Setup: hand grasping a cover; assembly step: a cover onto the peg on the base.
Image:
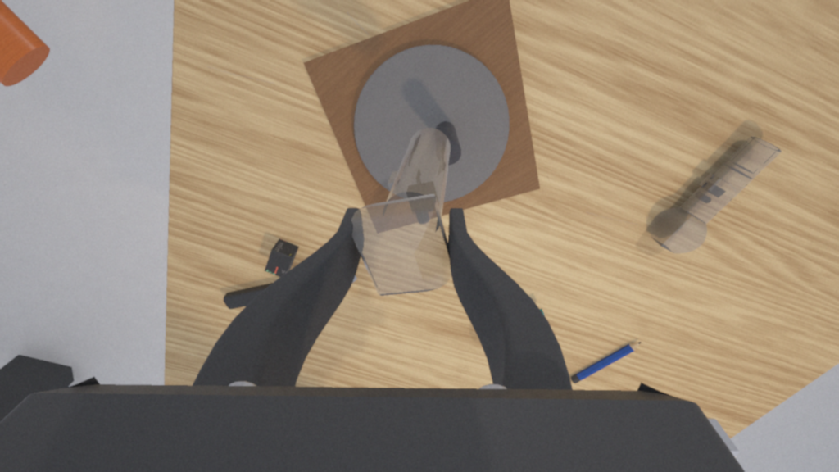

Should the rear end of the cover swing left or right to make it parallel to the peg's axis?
Right
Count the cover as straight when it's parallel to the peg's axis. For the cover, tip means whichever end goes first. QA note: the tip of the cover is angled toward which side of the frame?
Right
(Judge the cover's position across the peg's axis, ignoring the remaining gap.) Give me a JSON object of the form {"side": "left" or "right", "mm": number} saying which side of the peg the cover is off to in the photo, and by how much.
{"side": "left", "mm": 10.8}
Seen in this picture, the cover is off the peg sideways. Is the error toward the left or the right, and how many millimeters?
Toward the left, 10.8 mm
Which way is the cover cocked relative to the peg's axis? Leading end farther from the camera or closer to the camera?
Closer
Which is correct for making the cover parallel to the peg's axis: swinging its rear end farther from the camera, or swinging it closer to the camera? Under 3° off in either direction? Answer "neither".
Closer
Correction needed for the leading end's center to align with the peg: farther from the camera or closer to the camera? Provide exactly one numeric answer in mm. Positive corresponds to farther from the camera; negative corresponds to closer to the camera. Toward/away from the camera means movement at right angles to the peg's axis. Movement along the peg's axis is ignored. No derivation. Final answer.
13.7
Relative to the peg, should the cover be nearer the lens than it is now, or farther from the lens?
Farther
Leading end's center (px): (429, 147)
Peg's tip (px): (448, 152)
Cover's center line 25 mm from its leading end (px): (424, 167)
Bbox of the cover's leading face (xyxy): [409, 127, 450, 166]
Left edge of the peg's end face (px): (436, 154)
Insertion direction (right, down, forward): [0.02, -0.50, 0.87]
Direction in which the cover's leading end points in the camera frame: [0.13, -0.60, 0.79]
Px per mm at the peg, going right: 1.6
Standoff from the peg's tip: 31.4 mm
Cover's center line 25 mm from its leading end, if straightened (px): (430, 162)
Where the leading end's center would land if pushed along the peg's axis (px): (429, 133)
